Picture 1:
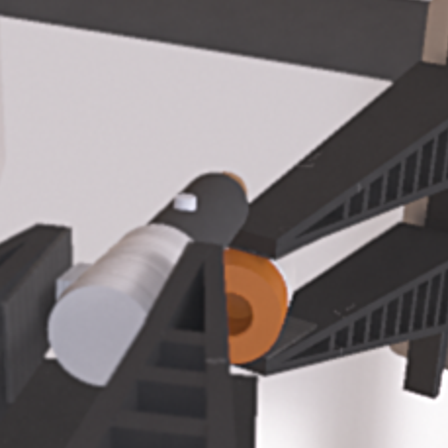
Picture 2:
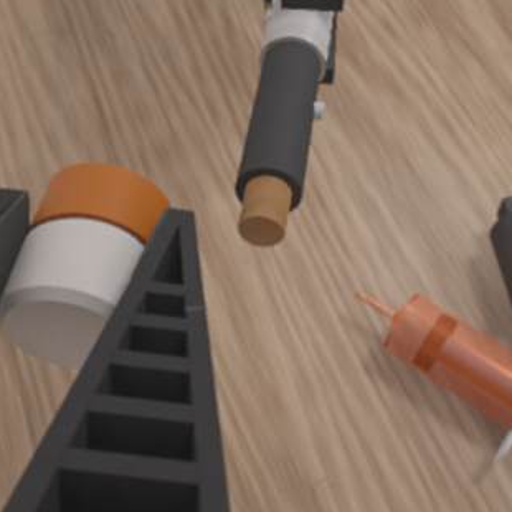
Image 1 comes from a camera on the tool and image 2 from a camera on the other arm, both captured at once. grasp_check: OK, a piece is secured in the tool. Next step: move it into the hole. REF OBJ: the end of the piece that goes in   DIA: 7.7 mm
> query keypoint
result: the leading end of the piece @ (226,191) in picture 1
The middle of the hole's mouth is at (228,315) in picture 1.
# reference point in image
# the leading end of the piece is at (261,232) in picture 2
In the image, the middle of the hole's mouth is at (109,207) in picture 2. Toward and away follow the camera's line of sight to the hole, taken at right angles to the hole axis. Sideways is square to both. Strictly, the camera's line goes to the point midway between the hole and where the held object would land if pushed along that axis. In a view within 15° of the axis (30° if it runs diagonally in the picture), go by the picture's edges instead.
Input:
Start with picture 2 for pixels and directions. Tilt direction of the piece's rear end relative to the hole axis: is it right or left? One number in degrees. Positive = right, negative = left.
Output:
1.2

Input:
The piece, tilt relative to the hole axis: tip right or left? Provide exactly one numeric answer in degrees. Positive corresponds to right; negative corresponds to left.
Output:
-1.2

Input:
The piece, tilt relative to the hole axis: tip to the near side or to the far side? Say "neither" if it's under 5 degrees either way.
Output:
neither

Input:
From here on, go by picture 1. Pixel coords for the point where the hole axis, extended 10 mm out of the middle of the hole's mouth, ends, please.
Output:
(218,336)

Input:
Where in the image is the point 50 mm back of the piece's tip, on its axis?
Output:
(145,285)

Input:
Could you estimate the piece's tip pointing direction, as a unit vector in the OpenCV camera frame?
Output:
[0.04, -0.28, 0.96]

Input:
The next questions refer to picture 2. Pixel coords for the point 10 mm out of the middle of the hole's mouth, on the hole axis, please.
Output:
(124,162)

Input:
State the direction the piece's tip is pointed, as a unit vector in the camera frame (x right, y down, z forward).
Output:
[-0.10, 0.73, -0.68]

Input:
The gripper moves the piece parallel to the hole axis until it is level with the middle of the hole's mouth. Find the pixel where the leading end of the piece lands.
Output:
(260,233)

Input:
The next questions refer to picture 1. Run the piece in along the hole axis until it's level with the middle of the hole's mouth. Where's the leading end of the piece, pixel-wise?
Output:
(227,191)
